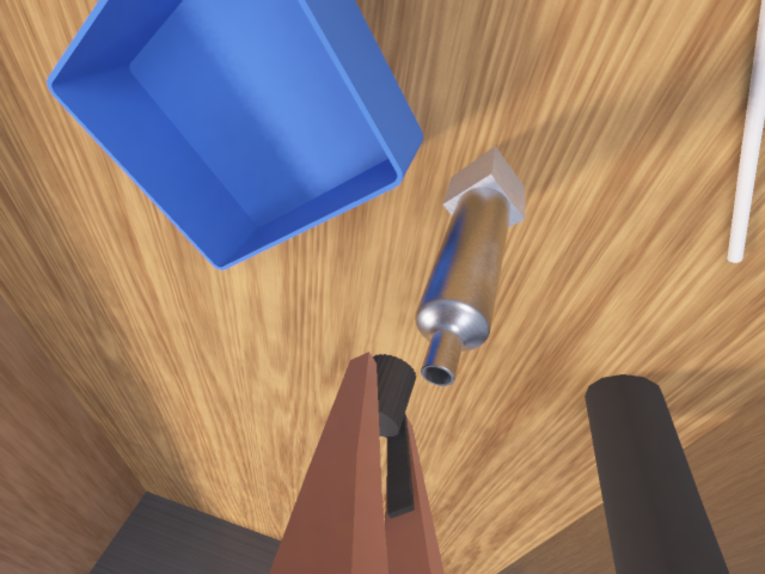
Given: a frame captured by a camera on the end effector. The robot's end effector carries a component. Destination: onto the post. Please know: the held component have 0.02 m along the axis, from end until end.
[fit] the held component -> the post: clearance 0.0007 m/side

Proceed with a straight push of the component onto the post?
Not yet. Move the component 1.48 cm right and 0.28 cm closer to the camera. Then slide it straight on.
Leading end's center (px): (392, 370)
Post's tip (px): (437, 376)
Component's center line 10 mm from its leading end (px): (382, 395)
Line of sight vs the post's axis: 57 deg
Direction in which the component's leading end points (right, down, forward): [0.33, -0.66, 0.68]
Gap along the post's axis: 0.21 cm
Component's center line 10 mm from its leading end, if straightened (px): (382, 395)
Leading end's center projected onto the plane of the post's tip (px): (394, 365)
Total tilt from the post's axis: 0 deg
